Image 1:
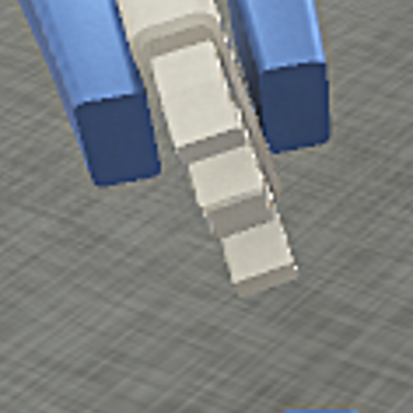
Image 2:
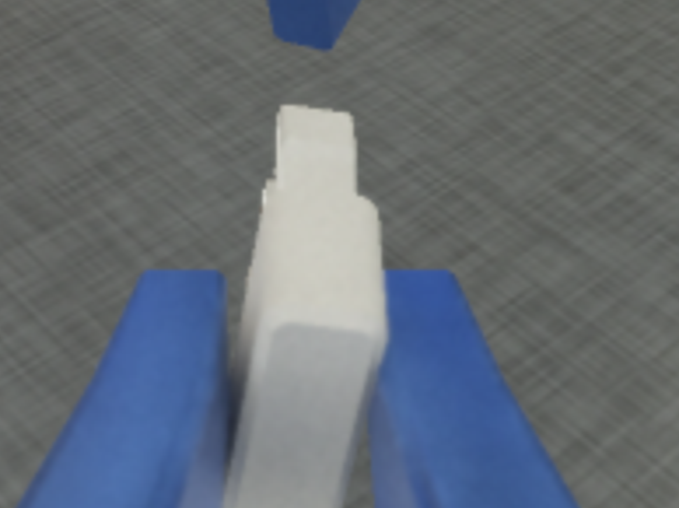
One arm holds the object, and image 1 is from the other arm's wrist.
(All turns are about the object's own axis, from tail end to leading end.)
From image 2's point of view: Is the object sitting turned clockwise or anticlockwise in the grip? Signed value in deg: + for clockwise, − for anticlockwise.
10
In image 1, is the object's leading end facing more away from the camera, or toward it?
Toward
